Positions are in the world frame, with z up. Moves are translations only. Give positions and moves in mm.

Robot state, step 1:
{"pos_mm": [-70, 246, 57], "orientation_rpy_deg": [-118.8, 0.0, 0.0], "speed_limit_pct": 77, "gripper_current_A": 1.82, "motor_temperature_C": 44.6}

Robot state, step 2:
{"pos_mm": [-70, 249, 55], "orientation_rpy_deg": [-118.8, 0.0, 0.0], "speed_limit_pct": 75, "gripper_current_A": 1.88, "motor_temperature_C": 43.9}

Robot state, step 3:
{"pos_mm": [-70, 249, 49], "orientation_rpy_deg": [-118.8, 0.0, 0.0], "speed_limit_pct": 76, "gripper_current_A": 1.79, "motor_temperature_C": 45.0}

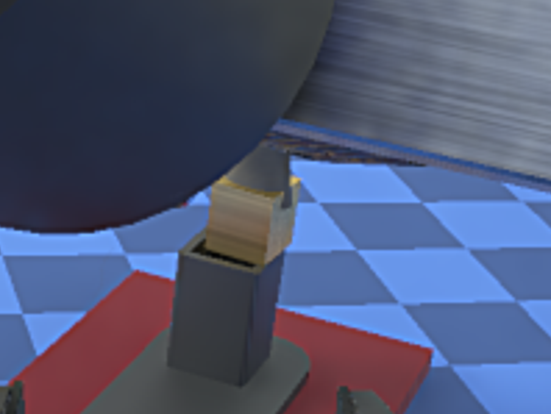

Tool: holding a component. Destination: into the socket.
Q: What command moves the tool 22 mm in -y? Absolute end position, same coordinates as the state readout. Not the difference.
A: [-70, 227, 49]
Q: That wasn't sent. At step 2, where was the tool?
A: [-70, 249, 55]
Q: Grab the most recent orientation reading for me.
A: [-118.8, 0.0, 0.0]
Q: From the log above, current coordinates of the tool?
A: [-70, 249, 49]
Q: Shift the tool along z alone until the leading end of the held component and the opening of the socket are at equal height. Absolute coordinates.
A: [-70, 249, 49]
